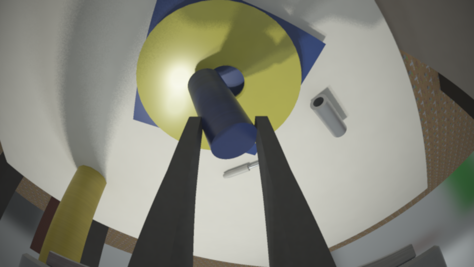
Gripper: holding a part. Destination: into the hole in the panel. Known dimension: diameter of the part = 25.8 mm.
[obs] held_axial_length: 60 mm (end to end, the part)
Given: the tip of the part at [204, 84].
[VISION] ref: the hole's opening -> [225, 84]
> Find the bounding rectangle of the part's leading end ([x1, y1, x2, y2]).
[187, 68, 221, 99]
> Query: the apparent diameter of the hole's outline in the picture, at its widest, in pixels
38 px
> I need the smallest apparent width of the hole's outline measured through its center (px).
34 px
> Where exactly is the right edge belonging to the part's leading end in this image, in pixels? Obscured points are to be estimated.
[221, 83]
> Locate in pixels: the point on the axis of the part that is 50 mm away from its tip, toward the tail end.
[228, 129]
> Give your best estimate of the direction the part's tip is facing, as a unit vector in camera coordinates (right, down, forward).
[-0.38, -0.65, 0.66]
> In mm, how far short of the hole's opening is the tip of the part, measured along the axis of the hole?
8.2 mm
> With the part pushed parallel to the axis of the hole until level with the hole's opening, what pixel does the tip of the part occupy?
[206, 79]
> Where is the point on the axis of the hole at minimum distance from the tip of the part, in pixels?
[225, 88]
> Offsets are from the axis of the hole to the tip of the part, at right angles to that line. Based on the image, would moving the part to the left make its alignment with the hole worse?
Yes
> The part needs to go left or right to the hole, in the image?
Right
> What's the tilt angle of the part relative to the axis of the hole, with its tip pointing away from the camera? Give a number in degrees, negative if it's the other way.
-3
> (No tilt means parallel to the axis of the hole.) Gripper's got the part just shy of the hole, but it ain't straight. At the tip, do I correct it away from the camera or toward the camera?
Away
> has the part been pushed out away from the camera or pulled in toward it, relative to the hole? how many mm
pulled in toward the camera, 1.5 mm
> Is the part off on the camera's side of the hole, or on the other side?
the camera's side
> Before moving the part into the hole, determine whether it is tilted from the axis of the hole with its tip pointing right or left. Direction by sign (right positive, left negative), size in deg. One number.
-20
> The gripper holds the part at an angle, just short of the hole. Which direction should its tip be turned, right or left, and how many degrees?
Right, 20 degrees
